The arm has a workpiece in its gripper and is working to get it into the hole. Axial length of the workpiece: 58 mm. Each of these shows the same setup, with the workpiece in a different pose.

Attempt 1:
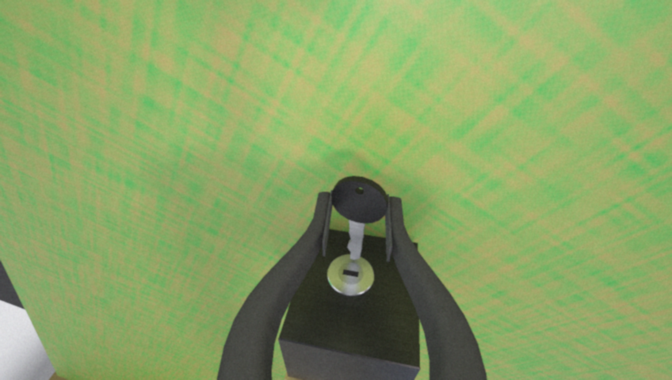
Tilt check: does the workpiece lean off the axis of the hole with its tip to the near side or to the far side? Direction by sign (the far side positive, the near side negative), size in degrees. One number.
2
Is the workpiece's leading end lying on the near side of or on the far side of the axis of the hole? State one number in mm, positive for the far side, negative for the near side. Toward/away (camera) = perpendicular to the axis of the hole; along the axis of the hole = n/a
9.0
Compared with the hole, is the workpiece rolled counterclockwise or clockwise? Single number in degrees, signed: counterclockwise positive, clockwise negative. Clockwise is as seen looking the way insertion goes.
-7
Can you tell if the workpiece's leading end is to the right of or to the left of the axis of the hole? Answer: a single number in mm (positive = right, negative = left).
0.5
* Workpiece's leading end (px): [353, 257]

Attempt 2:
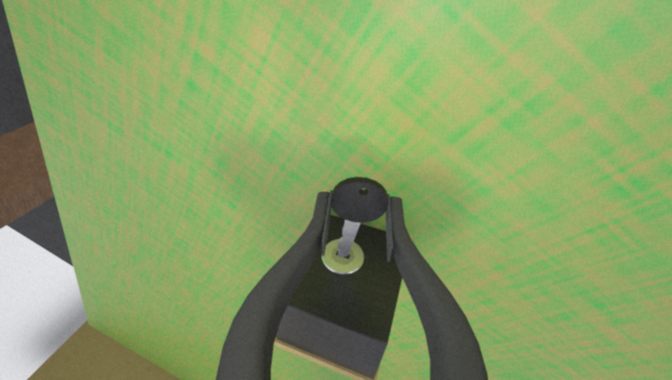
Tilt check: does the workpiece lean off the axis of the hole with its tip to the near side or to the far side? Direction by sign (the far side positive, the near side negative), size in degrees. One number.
2
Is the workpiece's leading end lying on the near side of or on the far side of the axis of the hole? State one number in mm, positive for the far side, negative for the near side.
-7.4
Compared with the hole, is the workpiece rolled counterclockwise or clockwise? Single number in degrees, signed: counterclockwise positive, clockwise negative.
15
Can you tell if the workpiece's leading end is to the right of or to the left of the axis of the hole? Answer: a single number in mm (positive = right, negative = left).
-1.6
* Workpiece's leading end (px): [340, 255]
